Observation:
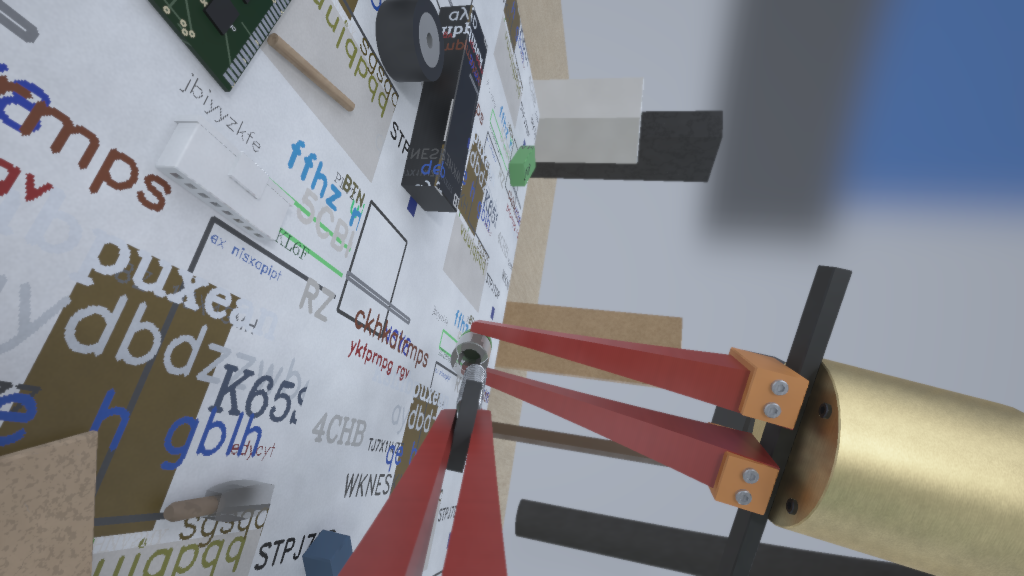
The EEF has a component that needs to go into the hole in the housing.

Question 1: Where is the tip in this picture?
(475, 373)

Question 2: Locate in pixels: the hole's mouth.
(469, 360)

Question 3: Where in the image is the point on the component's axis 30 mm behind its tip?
(464, 424)

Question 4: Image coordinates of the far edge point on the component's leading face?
(472, 382)

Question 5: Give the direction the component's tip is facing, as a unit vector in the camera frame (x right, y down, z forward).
[0.03, -0.31, 0.95]

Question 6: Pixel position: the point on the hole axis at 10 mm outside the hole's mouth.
(466, 369)

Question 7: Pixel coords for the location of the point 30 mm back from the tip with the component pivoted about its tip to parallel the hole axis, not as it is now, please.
(465, 407)

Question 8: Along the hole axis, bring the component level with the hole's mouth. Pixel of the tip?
(477, 367)

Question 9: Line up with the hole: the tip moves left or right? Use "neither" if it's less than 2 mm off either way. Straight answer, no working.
Left

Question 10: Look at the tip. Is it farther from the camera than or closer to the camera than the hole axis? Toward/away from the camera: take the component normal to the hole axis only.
Farther

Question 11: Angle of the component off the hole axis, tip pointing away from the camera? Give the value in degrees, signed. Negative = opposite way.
-10

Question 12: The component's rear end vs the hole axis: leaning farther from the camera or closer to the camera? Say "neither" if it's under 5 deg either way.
Farther
